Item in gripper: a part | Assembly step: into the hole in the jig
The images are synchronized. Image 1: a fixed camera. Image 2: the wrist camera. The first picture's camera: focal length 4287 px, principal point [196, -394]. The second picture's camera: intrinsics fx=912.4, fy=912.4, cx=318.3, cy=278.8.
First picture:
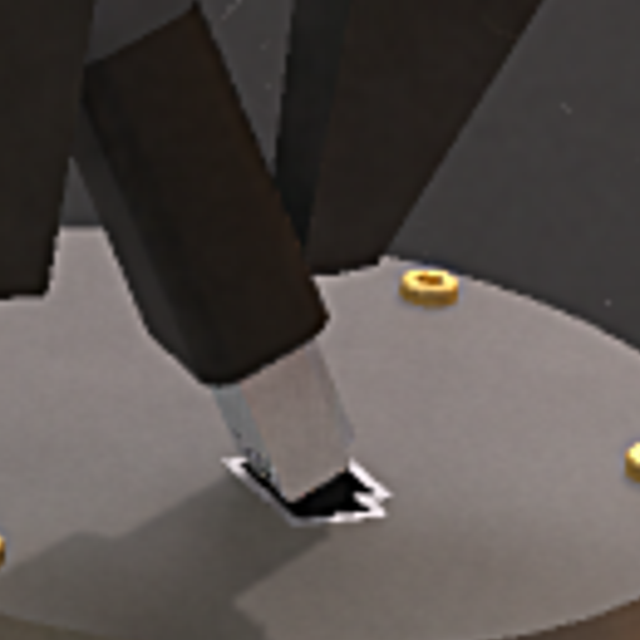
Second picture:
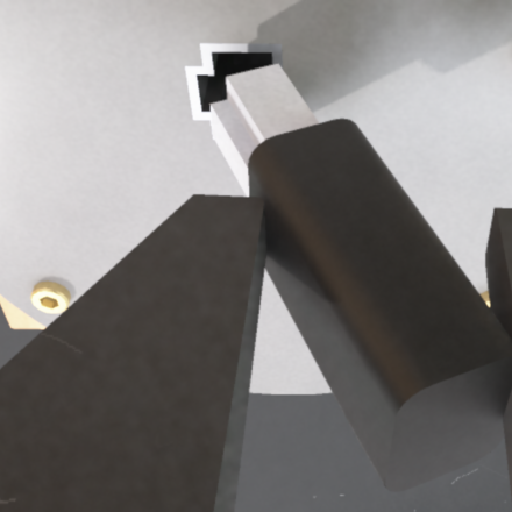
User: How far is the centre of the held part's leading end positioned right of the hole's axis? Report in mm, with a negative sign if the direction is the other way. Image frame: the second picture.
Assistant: +1.2
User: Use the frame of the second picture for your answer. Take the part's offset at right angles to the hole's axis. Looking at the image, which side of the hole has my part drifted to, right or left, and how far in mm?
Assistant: Right, 1.2 mm
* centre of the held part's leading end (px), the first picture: [294, 461]
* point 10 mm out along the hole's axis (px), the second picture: [237, 146]
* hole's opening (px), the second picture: [245, 94]
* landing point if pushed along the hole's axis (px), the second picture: [255, 94]
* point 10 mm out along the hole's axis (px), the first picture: [314, 384]
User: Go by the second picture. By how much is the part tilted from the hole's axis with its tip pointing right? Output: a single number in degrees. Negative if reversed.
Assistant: -26
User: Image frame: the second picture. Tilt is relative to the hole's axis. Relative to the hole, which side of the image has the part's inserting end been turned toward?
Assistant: Left
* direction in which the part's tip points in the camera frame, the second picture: [-0.41, -0.70, 0.59]
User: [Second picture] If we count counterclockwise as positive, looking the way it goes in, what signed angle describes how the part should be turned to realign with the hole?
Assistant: 2°
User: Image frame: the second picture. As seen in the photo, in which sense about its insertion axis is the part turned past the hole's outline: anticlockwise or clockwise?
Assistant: clockwise
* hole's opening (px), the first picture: [304, 487]
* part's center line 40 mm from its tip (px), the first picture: [141, 95]
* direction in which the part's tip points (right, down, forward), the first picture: [0.34, 0.87, 0.36]
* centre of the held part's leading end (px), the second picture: [253, 108]
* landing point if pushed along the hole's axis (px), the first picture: [292, 489]
